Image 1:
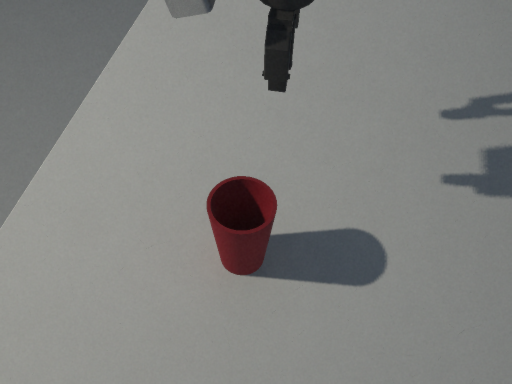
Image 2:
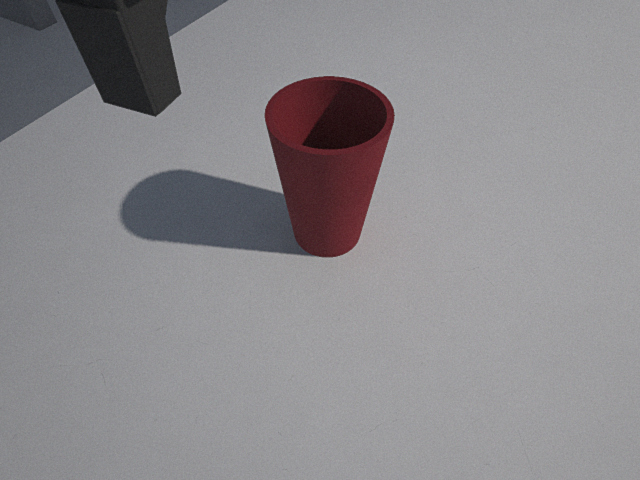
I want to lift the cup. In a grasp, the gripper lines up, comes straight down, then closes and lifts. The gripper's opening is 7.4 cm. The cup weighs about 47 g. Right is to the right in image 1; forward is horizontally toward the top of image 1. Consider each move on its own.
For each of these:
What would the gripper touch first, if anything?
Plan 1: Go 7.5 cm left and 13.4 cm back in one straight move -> Nothing
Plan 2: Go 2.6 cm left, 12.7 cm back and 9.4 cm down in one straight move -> The cup
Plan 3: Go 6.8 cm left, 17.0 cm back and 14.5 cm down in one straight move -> The cup
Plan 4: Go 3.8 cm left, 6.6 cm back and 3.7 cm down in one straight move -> Nothing
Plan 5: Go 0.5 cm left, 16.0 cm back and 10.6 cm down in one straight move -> The cup
